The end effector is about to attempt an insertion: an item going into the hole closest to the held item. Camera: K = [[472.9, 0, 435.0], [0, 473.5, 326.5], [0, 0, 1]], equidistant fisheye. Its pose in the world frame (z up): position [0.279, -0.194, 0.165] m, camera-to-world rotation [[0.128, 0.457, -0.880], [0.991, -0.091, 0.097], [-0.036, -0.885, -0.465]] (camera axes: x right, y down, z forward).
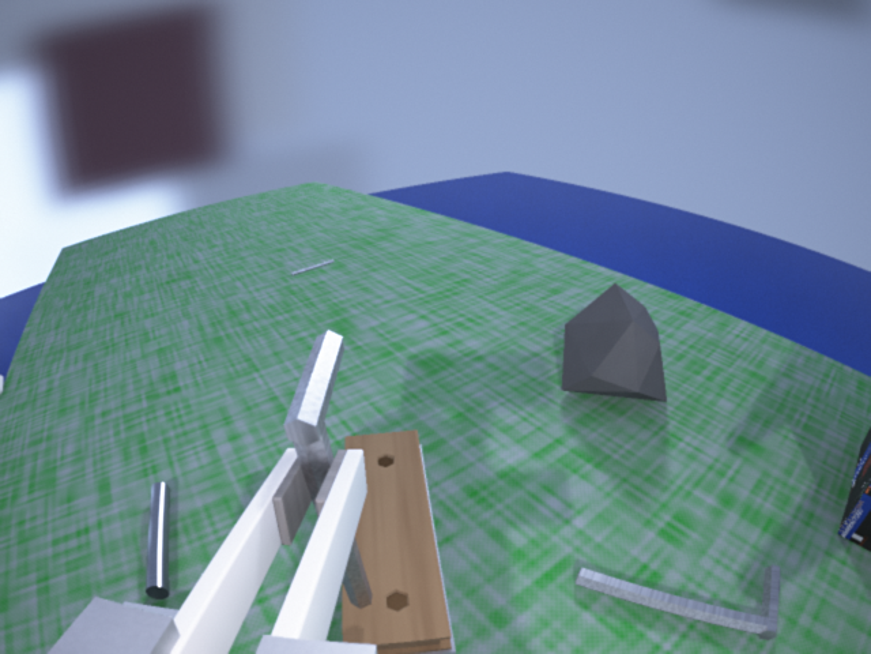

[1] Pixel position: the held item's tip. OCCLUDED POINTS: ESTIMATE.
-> (361, 599)

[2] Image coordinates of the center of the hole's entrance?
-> (396, 600)

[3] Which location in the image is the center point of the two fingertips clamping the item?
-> (327, 470)

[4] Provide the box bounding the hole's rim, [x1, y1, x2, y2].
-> [386, 591, 407, 609]

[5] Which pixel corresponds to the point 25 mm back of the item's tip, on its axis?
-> (348, 562)

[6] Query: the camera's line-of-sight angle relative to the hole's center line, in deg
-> 30

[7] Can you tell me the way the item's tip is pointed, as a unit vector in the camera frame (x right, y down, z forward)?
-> [0.03, 0.85, 0.52]

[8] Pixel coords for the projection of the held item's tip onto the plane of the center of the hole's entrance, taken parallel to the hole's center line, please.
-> (364, 608)

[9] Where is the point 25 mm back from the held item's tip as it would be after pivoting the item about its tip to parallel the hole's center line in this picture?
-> (349, 558)

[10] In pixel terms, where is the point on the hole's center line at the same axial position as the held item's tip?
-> (394, 591)

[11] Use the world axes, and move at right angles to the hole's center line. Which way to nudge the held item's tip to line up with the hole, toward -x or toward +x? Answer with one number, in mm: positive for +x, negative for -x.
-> -2.1

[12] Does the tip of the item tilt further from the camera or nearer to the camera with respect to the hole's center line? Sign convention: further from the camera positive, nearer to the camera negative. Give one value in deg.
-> 3

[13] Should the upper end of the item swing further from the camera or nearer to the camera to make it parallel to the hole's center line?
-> further

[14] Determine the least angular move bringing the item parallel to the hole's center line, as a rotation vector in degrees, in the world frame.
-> [0, -4, 0]

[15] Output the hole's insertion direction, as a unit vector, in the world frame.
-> [0.00, 0.00, -1.00]

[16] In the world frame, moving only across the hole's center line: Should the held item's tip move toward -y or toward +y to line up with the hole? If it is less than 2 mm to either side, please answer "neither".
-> +y
